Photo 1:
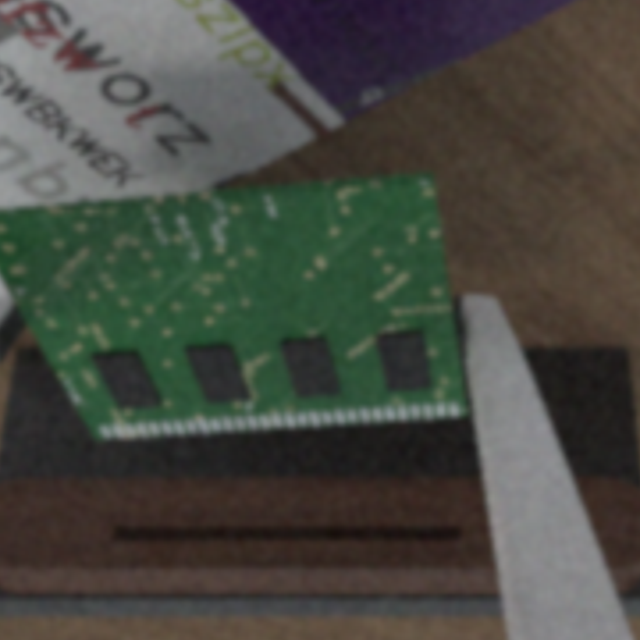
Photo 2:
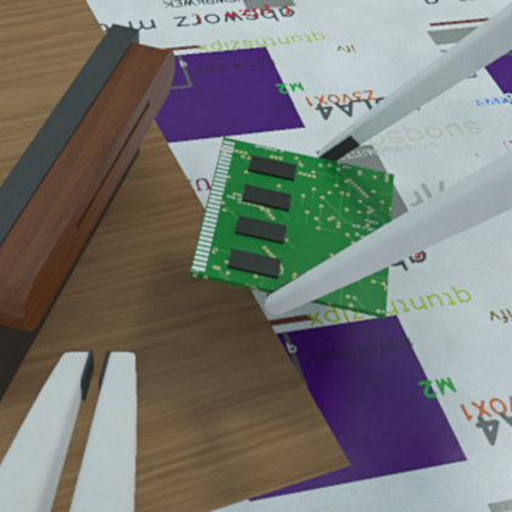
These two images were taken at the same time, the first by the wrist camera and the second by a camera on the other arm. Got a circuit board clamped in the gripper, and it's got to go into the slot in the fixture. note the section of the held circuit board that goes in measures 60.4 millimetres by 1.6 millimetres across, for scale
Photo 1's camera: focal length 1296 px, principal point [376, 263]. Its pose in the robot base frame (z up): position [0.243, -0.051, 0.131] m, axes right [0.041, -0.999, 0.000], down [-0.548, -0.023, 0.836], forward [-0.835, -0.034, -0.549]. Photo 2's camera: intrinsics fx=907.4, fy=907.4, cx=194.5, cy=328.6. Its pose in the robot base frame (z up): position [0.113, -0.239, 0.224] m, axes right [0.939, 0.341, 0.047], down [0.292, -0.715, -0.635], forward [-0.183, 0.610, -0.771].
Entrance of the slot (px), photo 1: [286, 533]
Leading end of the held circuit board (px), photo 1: [279, 423]
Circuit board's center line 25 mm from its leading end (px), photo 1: [246, 335]
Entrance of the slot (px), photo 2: [115, 160]
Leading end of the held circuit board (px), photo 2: [207, 201]
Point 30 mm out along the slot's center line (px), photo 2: [211, 184]
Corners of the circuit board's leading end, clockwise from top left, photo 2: [222, 138], [222, 142], [189, 273], [190, 269]
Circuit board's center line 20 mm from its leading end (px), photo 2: [272, 215]
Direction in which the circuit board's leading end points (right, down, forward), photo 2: [-0.98, -0.22, 0.01]
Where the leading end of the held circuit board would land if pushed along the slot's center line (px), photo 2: [115, 178]
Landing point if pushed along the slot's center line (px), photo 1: [289, 496]
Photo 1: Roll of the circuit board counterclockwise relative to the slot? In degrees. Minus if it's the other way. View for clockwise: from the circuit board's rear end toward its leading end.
0
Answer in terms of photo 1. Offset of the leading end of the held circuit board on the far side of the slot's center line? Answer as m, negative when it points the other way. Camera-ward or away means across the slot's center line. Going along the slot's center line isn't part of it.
0.007
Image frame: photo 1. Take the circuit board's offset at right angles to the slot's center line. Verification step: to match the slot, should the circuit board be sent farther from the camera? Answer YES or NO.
NO
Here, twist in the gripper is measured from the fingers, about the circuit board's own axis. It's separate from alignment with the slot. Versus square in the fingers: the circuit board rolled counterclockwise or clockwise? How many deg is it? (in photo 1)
0 deg
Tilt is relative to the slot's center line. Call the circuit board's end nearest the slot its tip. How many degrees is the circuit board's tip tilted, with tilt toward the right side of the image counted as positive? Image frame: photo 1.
7°
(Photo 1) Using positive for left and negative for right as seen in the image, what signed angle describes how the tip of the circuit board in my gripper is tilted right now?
-7°
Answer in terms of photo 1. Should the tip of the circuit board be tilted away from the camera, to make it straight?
Yes
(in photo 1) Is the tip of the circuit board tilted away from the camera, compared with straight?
No
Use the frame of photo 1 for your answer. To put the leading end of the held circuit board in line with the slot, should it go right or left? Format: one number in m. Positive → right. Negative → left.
-0.001
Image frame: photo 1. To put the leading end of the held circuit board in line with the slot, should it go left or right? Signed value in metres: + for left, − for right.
0.001
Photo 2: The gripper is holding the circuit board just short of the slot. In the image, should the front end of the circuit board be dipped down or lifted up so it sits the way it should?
up
